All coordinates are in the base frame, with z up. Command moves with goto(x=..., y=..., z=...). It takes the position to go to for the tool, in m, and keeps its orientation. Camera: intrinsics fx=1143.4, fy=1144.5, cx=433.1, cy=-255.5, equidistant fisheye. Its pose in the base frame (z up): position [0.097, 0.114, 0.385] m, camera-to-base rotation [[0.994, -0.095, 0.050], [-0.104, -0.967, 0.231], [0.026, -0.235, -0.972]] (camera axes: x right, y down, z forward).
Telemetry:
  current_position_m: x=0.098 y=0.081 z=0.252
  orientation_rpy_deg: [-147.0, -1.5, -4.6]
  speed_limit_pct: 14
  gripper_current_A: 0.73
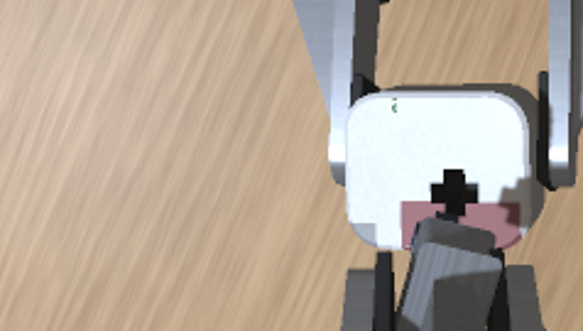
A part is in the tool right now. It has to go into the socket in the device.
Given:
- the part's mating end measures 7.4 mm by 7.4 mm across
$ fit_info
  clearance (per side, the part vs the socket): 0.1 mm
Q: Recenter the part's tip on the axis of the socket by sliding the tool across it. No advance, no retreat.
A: goto(x=0.095, y=0.083, z=0.251)

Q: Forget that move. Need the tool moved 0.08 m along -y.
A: goto(x=0.098, y=0.001, z=0.252)
